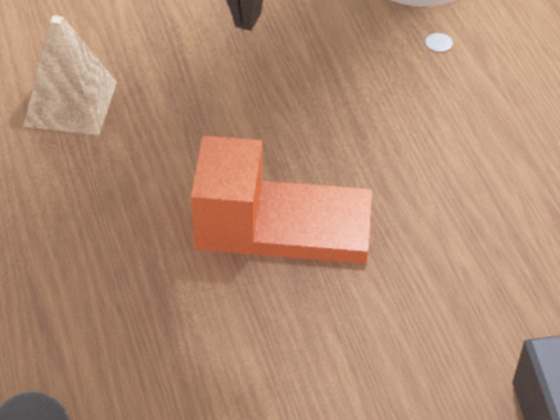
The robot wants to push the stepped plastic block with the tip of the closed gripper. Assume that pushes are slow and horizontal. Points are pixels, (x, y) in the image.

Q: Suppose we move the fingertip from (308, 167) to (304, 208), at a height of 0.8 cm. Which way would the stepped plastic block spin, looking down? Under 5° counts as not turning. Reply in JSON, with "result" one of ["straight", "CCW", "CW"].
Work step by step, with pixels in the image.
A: In the image, it goes mostly down.
The center of mass is at (255, 203). Projected to the push's height, it's at (256, 215).
The push's line passes right of the center of mass.
Pushing down, right of the center of mass, turns it clockwise.
Answer: {"result": "CW"}
